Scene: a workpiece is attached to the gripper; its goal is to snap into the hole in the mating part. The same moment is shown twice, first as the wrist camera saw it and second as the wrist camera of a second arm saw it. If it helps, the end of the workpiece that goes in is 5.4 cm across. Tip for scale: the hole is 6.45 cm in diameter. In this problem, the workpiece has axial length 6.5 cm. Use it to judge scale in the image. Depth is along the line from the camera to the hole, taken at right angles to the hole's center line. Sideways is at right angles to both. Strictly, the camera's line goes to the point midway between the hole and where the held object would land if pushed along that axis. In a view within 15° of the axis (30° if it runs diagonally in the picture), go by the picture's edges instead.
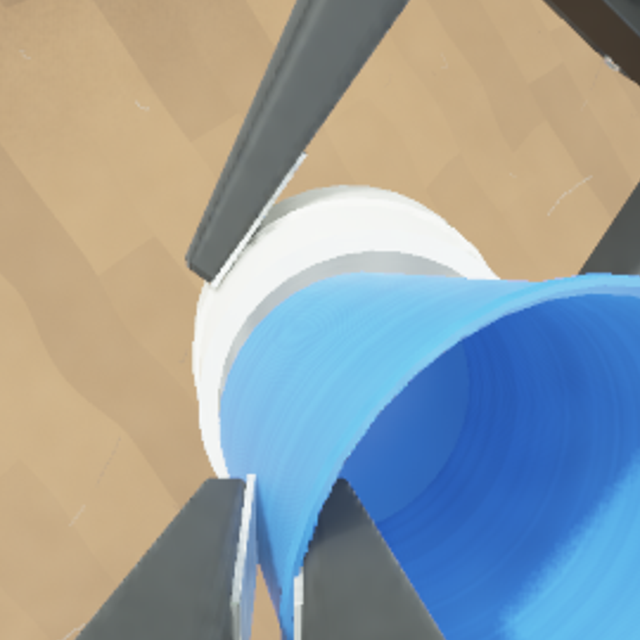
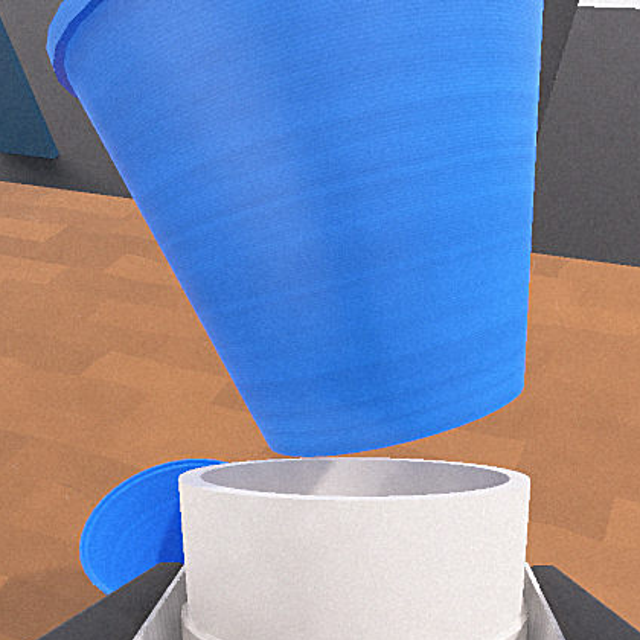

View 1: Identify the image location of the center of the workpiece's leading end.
(351, 410)
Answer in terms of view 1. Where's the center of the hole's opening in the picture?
(372, 404)
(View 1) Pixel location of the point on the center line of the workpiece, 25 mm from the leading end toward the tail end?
(414, 458)
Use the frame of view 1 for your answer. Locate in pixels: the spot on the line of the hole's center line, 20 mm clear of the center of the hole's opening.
(388, 442)
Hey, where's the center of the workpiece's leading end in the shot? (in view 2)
(393, 409)
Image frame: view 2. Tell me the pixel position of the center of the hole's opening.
(357, 473)
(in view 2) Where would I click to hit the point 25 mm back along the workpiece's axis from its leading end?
(364, 282)
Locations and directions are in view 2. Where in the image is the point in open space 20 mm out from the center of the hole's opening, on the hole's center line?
(357, 375)
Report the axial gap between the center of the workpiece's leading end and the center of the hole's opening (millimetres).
13.3 mm
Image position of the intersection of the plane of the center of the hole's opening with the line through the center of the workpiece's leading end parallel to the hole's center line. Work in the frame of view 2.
(393, 473)
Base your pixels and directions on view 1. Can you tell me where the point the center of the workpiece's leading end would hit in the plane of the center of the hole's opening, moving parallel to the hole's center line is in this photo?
(343, 387)
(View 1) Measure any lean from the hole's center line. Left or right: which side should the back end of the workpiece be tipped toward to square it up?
Left
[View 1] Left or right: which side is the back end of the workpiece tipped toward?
Right
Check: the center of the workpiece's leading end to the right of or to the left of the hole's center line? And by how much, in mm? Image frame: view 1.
Left, 4.4 mm
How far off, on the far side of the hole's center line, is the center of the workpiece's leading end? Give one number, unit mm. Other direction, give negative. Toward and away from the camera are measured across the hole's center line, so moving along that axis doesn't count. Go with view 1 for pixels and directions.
-6.1
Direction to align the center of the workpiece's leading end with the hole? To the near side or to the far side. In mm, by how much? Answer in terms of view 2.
Near side, 0.5 mm
